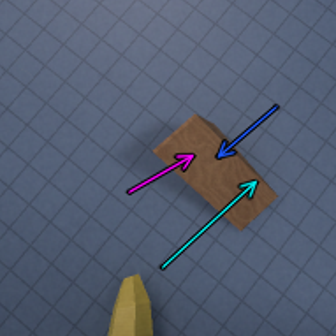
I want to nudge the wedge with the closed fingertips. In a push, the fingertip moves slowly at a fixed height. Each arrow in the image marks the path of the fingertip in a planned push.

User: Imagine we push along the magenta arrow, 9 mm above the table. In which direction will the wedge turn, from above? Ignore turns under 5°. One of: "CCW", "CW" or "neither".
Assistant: CW
